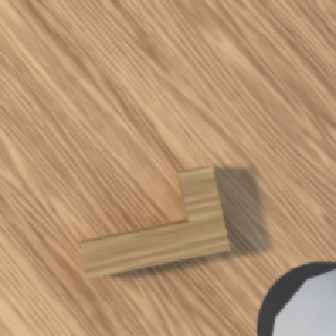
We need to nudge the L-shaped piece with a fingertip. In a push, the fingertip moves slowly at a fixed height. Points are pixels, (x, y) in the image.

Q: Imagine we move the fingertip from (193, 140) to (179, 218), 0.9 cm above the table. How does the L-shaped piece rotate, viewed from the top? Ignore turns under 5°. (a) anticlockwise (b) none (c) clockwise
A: c

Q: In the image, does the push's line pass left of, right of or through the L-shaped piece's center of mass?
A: Right of it

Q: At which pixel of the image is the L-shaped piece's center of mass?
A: (165, 232)
